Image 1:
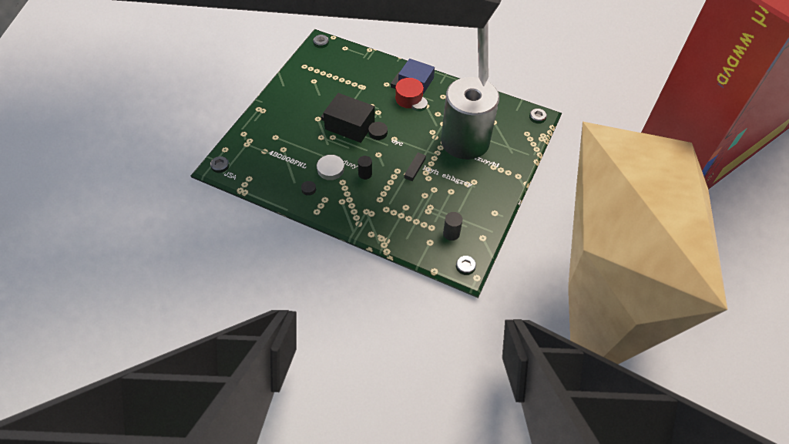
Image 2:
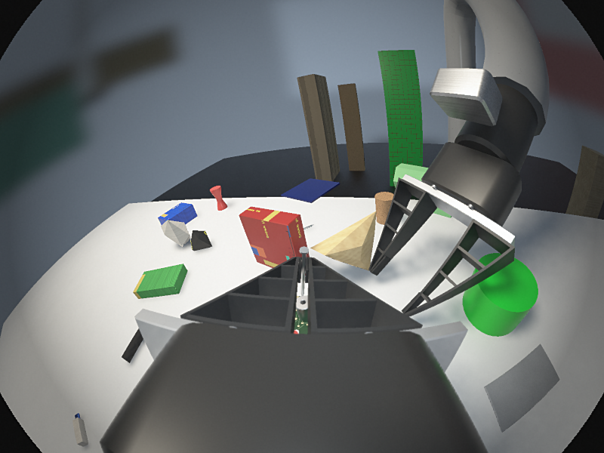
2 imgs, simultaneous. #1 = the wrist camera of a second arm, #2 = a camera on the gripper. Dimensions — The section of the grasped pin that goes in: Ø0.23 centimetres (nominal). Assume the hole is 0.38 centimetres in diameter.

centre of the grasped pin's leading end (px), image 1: [483, 85]
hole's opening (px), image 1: [472, 94]
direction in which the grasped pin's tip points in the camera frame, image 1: [0.13, 0.42, 0.90]
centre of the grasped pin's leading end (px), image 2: [302, 296]
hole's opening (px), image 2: [303, 302]
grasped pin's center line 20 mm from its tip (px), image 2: [303, 279]
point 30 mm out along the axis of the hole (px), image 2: [294, 272]
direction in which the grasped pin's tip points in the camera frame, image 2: [-0.02, 0.79, 0.61]
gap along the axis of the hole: 4 mm
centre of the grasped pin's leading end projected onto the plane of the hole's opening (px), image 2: [303, 299]
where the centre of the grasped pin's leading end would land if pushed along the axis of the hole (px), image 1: [481, 97]
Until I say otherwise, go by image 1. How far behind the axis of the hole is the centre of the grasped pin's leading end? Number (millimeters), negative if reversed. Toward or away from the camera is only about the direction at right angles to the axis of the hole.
0
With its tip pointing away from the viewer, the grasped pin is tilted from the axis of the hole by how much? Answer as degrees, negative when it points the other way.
11
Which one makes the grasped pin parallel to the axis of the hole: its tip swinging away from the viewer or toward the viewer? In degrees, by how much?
11 degrees toward
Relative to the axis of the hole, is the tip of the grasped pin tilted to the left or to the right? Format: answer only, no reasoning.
right
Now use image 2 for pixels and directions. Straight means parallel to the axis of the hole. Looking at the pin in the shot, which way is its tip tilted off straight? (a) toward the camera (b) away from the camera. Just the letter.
b
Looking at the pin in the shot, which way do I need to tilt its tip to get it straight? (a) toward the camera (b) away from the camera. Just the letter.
a
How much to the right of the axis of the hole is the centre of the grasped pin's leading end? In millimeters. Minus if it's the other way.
1
